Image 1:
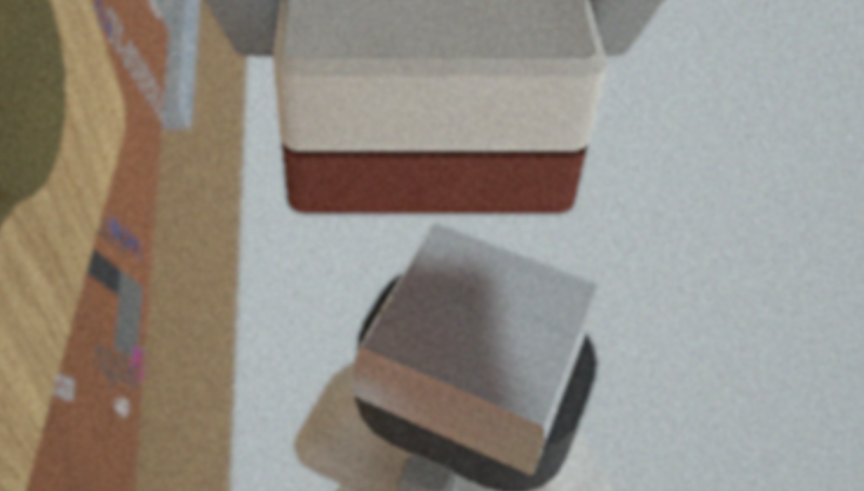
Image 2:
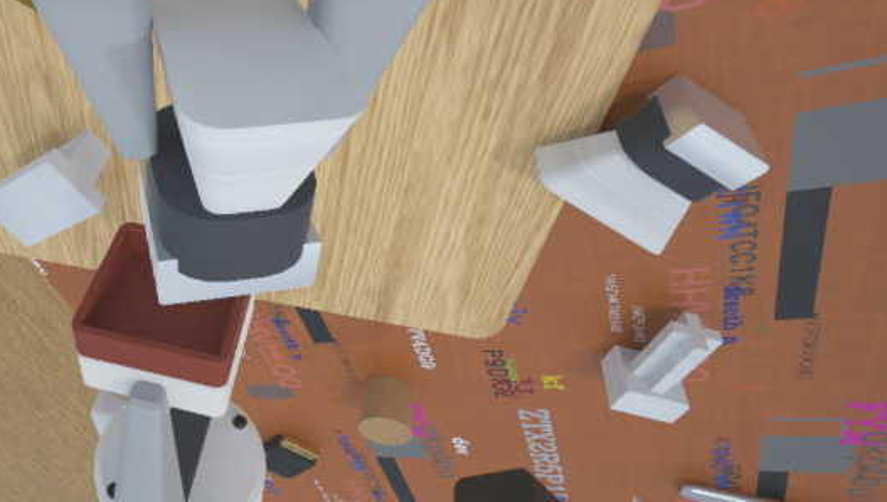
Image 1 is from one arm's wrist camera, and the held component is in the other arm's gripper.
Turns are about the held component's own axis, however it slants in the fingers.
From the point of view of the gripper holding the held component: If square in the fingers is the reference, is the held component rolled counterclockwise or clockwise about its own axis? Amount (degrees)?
Counterclockwise, 9 deg
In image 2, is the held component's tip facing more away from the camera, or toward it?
Away
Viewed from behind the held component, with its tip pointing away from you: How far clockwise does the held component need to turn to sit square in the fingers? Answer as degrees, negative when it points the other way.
9
